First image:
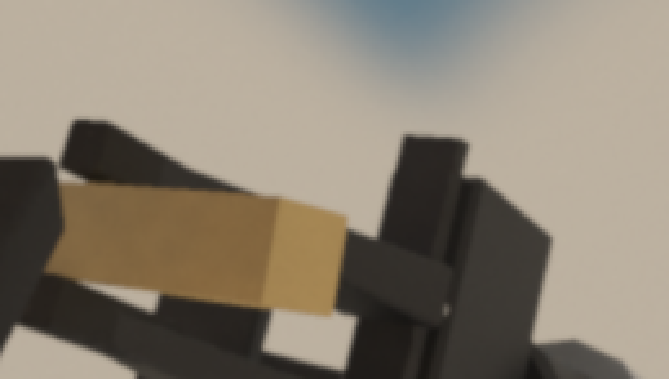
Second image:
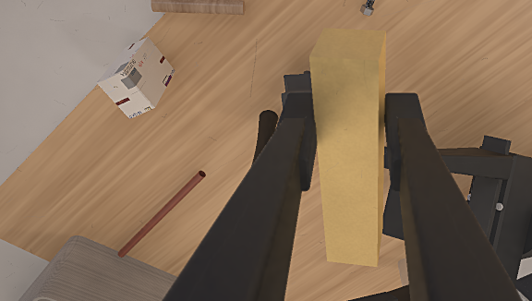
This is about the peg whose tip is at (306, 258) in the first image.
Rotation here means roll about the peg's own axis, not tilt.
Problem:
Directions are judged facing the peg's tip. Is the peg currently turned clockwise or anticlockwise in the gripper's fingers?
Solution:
anticlockwise
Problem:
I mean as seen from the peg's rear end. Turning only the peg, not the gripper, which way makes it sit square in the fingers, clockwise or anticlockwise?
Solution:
anticlockwise
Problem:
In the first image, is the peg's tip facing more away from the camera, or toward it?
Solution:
toward
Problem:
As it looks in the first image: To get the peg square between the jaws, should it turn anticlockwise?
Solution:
no
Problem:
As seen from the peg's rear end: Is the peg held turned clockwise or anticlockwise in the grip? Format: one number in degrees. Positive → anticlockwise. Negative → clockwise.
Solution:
-8.3
